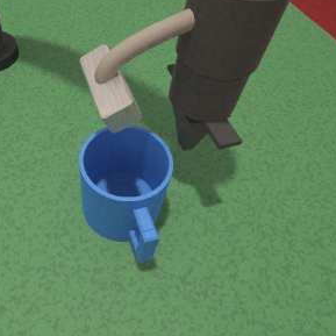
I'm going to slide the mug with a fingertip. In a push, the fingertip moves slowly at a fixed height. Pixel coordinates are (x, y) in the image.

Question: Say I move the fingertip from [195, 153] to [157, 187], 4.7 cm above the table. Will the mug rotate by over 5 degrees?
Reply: Yes.
